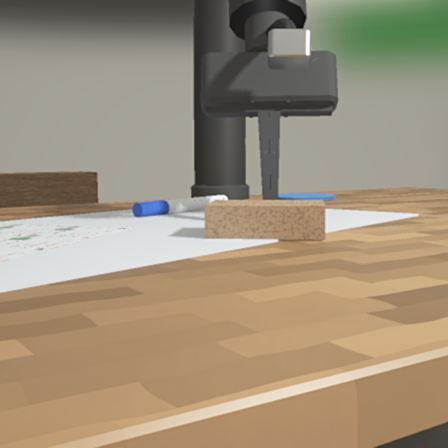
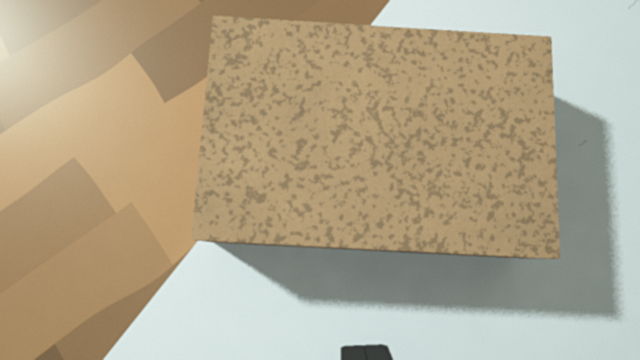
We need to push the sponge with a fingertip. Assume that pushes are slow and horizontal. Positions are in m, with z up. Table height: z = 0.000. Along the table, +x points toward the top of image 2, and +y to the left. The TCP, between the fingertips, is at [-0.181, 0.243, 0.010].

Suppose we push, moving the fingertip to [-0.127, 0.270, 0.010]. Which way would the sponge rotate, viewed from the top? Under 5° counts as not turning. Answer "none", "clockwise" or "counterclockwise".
clockwise
